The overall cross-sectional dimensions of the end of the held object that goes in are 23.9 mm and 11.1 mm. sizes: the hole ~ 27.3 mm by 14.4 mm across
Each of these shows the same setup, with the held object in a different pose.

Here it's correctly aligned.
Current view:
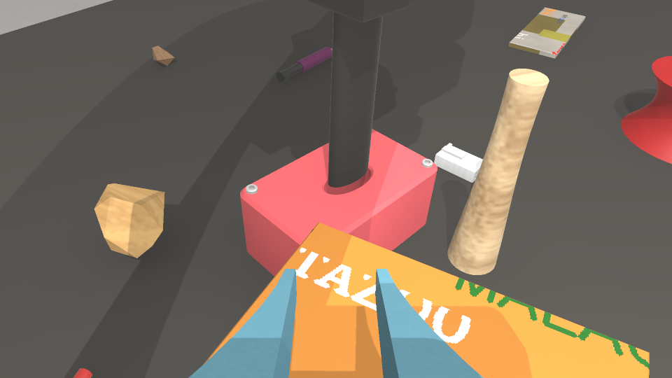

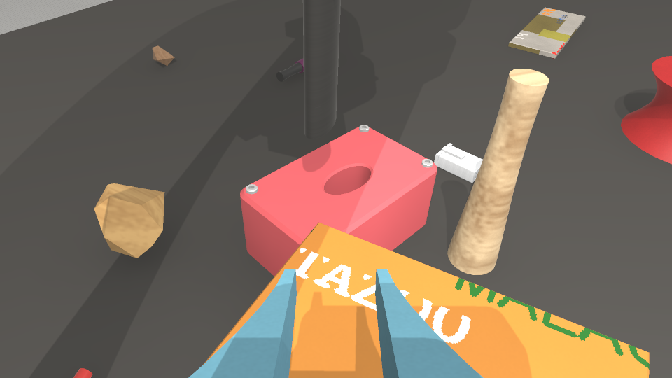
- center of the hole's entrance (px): [348, 178]
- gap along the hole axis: 28.6 mm

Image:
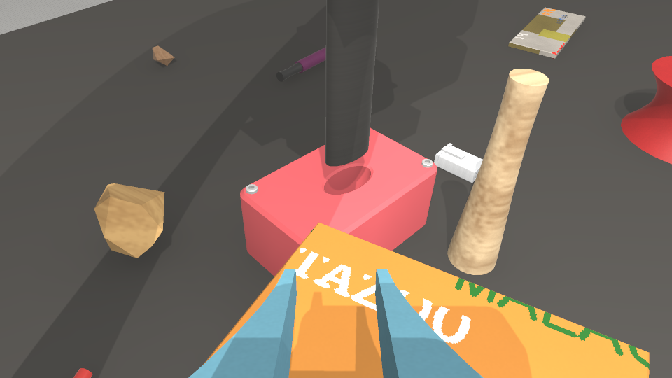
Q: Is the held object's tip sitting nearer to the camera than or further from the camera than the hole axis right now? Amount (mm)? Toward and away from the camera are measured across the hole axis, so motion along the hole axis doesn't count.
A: 0.2 mm further
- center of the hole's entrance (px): [348, 178]
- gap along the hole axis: 13.2 mm

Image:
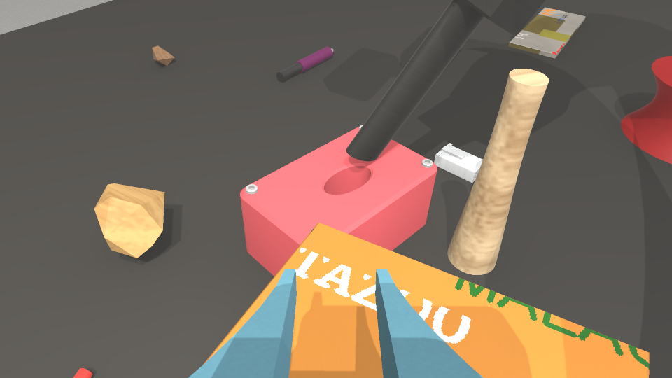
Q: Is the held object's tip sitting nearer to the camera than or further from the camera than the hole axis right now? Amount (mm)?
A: 12.5 mm further
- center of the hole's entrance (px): [348, 178]
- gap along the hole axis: 5.6 mm

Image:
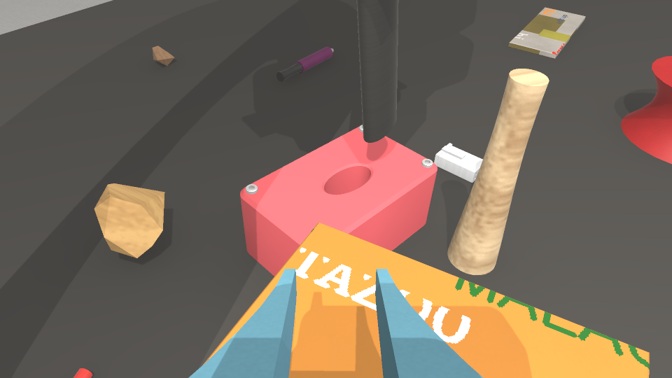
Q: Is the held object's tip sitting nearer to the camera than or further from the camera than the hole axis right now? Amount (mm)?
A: 12.1 mm further
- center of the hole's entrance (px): [348, 178]
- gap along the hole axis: 21.3 mm

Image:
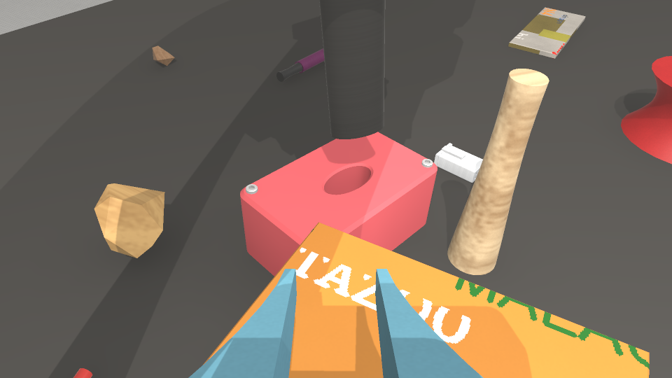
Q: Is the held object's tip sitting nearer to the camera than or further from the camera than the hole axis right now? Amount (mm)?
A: 5.2 mm further
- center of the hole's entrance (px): [348, 178]
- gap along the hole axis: 22.9 mm

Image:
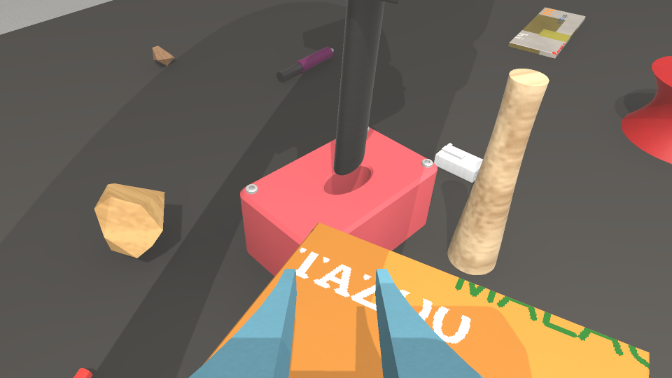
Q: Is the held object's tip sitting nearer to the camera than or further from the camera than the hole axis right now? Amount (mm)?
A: 2.3 mm further
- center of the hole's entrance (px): [348, 178]
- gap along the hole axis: 8.7 mm

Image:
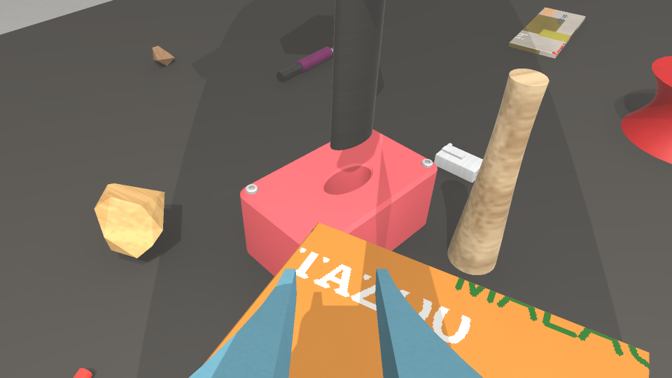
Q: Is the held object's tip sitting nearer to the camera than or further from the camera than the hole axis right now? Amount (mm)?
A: 1.4 mm further
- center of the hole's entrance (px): [348, 178]
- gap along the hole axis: 21.0 mm
